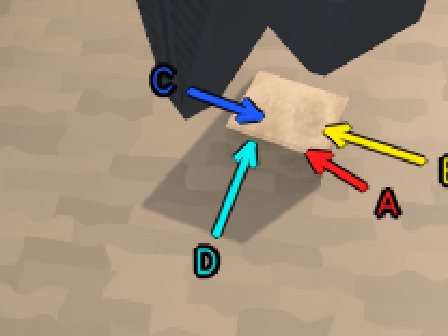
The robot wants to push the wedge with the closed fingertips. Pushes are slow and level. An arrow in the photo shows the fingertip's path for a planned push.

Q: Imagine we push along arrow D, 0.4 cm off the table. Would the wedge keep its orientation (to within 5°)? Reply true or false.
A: false
